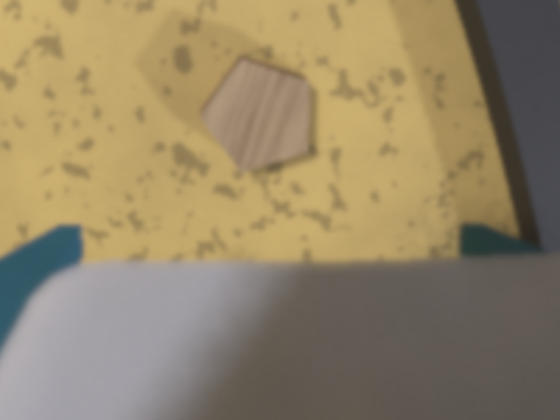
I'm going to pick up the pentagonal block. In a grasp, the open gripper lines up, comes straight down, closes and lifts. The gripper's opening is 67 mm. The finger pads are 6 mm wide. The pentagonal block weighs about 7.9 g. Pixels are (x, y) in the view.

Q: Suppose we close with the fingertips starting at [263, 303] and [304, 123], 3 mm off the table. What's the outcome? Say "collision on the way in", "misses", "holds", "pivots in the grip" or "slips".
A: collision on the way in
